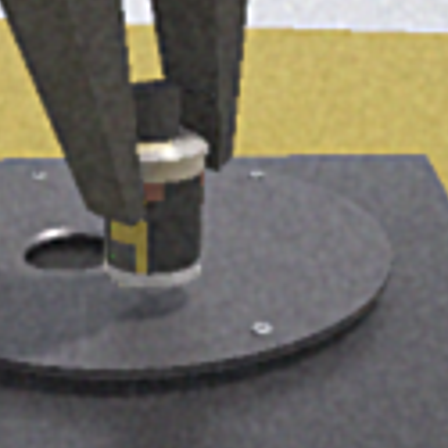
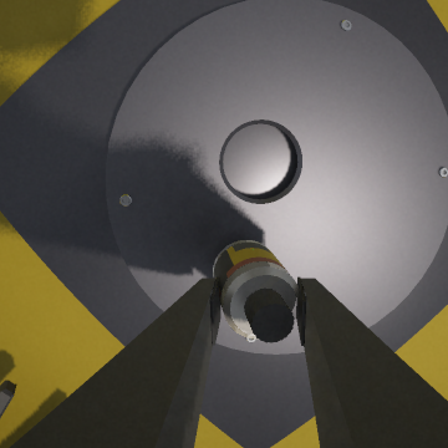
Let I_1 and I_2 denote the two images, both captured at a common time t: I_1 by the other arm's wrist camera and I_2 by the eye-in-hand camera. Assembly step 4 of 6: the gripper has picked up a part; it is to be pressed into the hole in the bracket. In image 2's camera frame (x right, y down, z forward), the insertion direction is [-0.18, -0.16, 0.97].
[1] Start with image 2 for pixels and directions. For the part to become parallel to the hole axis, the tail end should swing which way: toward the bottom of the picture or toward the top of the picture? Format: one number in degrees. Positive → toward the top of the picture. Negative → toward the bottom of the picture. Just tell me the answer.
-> 0
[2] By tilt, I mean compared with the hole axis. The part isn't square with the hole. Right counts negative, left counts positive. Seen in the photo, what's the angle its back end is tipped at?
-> -2°
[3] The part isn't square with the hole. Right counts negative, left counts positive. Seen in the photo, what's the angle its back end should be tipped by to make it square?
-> 2°
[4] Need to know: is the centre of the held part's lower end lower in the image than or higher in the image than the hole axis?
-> lower
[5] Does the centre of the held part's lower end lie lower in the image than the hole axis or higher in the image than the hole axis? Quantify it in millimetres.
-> lower, 40.3 mm
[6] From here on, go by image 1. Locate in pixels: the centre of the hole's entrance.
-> (71, 248)
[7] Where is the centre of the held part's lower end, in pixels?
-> (152, 274)
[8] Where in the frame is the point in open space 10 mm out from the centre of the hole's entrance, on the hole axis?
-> (69, 216)
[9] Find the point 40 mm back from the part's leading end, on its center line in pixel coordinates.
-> (153, 119)
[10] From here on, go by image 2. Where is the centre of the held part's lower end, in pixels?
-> (244, 269)
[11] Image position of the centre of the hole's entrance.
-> (261, 162)
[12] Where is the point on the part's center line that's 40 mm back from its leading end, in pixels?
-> (267, 312)
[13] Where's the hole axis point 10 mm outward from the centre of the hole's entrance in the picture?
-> (266, 164)
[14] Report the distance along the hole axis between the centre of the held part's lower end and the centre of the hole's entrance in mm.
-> 6.5 mm
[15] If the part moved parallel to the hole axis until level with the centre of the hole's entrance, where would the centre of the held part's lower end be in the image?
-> (242, 264)
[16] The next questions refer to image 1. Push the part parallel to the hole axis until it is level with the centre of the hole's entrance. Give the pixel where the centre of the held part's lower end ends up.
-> (152, 297)
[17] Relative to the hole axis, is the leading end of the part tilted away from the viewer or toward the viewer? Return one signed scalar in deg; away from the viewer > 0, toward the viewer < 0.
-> -1
